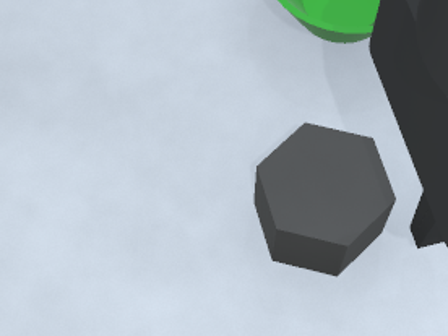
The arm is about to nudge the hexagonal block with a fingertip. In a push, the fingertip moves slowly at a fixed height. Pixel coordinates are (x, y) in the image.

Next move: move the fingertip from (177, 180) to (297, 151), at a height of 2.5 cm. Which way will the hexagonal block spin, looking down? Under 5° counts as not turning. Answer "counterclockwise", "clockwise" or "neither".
clockwise
